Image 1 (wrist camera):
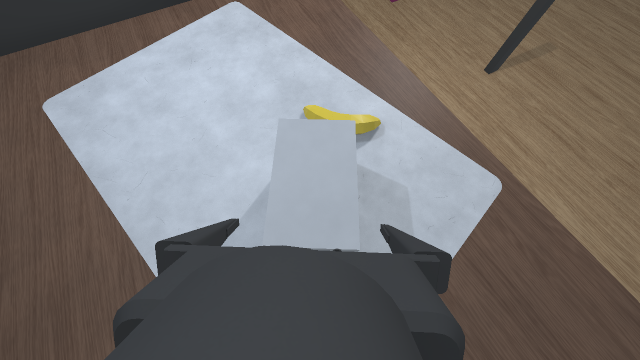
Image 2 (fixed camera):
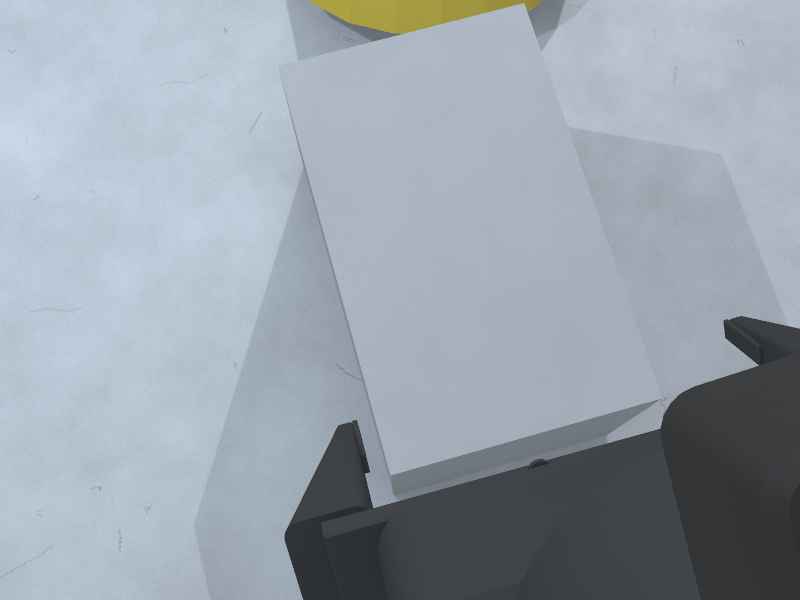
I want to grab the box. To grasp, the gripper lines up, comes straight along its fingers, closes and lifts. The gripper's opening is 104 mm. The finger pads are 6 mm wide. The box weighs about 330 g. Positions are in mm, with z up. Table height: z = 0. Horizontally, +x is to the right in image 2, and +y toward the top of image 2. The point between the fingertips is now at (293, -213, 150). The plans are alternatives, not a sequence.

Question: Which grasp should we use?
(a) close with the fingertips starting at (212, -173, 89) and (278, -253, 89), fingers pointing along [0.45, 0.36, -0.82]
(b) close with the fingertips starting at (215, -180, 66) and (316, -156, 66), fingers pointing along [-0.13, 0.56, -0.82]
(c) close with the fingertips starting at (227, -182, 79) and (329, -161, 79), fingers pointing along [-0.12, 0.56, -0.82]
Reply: (c)

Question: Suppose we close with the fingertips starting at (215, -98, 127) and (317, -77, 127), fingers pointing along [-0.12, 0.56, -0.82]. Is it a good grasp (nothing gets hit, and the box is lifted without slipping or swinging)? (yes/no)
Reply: no

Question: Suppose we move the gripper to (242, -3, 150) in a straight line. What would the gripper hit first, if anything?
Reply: Nothing

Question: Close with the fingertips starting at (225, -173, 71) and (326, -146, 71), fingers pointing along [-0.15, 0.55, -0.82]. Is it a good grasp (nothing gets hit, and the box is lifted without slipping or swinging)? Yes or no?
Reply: Yes

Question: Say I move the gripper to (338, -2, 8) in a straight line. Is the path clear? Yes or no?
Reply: No

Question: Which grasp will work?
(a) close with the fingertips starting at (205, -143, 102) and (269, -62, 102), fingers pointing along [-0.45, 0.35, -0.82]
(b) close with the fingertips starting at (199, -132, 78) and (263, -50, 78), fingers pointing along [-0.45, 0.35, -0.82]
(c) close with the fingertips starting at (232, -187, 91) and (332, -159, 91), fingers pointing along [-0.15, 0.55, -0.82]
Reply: (c)

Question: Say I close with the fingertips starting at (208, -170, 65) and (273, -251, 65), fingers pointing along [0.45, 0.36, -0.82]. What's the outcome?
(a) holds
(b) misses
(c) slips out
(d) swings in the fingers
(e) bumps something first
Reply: c

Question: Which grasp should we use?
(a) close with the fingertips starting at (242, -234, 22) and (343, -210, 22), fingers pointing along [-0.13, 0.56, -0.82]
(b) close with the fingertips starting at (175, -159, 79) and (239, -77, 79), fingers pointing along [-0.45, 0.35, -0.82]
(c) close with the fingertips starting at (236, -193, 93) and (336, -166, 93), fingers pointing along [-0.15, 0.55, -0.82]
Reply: (c)

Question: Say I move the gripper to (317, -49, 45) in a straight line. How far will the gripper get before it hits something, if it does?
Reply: About 101 mm
